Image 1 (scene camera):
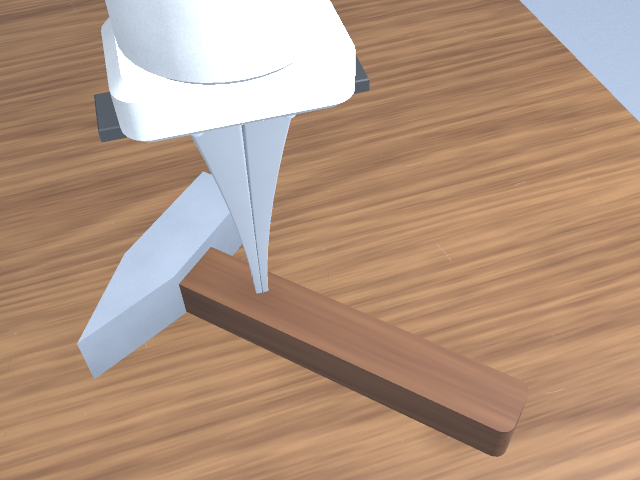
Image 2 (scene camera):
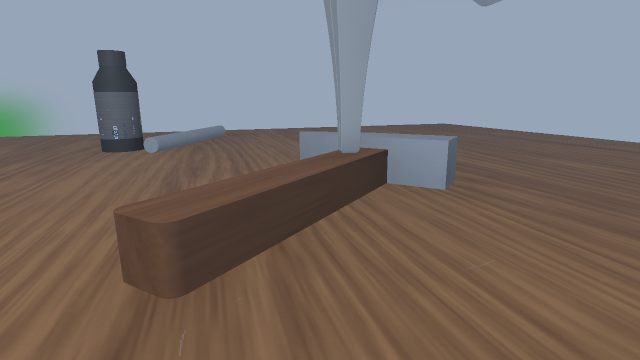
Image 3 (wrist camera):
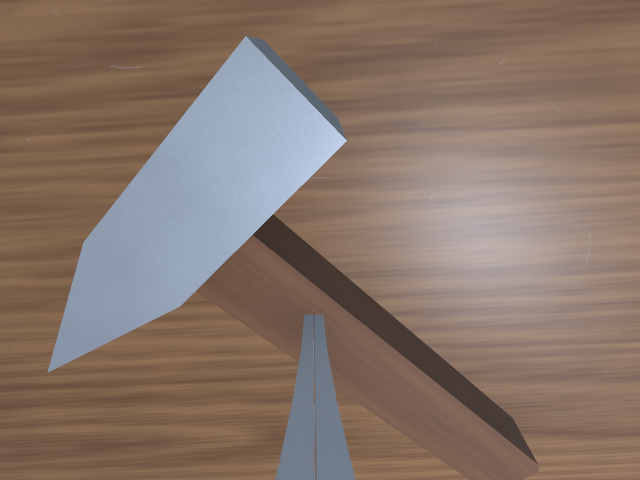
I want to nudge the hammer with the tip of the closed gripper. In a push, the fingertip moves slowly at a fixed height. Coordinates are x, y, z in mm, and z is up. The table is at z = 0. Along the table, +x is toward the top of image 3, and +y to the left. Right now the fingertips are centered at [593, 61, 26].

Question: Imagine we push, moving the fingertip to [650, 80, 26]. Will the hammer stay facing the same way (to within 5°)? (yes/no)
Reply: no

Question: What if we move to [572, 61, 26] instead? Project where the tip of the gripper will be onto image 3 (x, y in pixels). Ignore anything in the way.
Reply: [314, 371]
